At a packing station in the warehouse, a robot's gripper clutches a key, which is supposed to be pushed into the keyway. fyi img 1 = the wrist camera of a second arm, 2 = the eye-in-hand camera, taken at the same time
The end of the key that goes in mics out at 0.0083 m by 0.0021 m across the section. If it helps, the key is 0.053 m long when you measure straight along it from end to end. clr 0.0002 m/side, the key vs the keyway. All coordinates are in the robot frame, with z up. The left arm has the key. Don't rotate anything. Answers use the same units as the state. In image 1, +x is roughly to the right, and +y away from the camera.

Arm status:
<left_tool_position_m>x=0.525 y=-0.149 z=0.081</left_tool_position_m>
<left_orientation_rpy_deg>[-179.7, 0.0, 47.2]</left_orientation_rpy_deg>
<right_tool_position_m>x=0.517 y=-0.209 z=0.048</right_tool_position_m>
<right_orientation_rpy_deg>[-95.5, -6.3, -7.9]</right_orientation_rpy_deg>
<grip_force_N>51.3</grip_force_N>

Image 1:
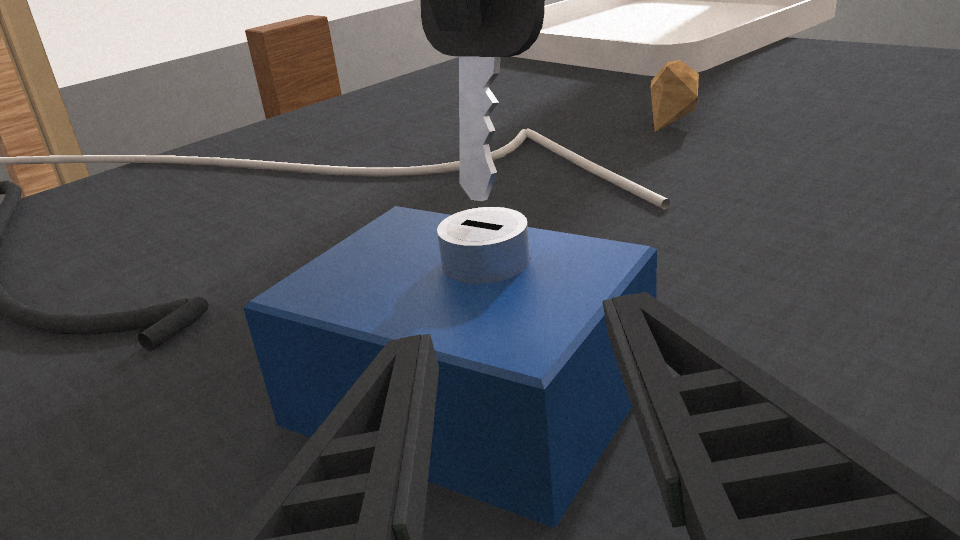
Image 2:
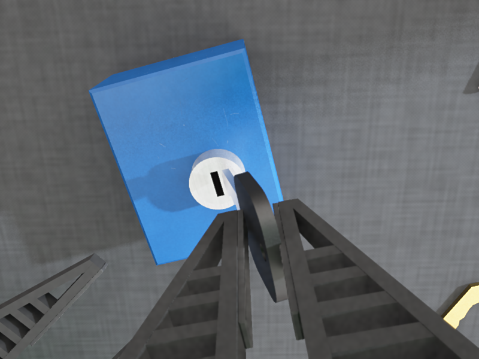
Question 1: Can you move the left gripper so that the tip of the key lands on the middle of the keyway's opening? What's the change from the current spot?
x=0.000 y=-0.004 z=-0.004
